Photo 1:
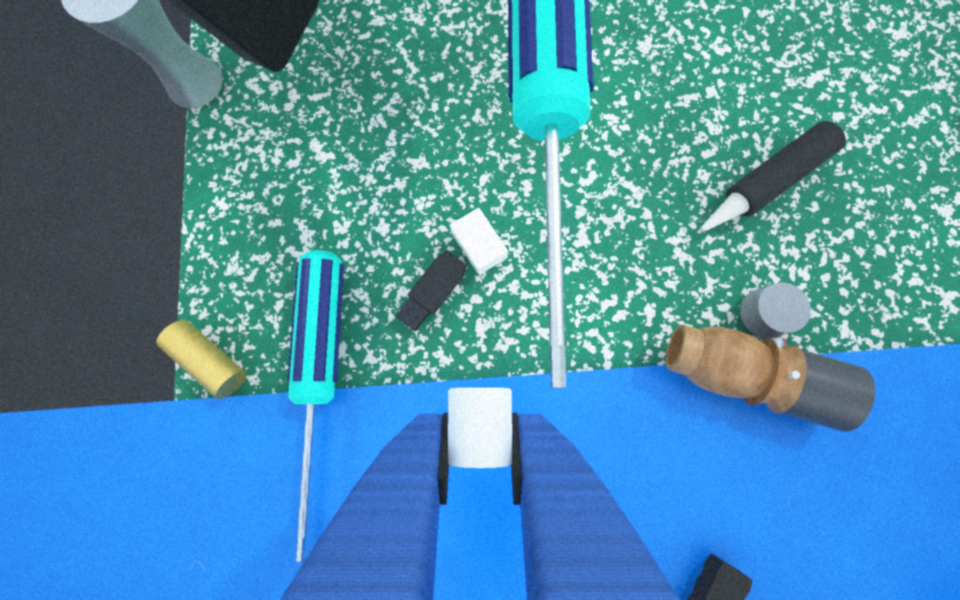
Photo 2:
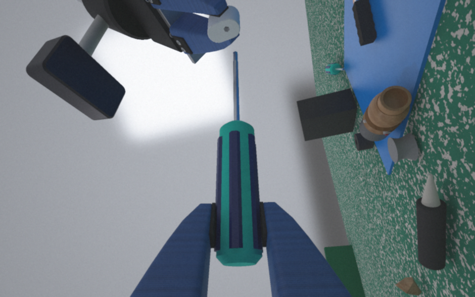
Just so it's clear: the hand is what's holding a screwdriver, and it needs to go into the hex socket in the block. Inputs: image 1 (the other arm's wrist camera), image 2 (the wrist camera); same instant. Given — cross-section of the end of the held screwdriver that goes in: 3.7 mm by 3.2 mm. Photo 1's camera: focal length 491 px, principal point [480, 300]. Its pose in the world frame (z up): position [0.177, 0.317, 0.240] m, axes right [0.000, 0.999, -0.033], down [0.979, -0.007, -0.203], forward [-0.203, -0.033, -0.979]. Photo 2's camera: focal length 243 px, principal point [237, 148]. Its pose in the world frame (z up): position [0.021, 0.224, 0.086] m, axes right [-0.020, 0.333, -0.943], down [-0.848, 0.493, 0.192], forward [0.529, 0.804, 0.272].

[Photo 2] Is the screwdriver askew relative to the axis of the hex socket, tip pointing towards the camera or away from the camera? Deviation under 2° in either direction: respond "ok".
ok
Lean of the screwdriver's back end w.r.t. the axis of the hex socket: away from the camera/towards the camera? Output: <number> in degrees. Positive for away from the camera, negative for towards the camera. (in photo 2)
0
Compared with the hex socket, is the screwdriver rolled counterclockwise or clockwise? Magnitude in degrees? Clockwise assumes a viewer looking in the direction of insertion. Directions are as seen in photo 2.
Can't tell exactly from this view: probably between 52° clockwise and 13° clockwise. I'd look again from closer, or from another side.
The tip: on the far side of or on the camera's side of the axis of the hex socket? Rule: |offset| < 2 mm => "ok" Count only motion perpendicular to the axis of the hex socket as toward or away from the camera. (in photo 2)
far side
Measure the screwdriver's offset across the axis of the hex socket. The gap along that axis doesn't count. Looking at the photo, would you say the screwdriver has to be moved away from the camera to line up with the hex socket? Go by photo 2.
No
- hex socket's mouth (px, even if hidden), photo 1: [476, 389]
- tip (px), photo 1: [558, 388]
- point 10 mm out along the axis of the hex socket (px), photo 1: [476, 347]
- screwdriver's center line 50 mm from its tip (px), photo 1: [553, 189]
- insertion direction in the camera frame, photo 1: [0.00, 0.98, -0.20]
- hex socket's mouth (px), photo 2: [226, 29]
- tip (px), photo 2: [235, 53]
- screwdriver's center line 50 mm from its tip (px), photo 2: [236, 105]
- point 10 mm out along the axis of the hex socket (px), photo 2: [226, 38]
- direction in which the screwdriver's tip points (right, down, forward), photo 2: [-0.02, -0.85, 0.52]
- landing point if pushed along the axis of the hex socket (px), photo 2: [235, 52]
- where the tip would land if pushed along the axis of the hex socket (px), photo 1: [558, 389]
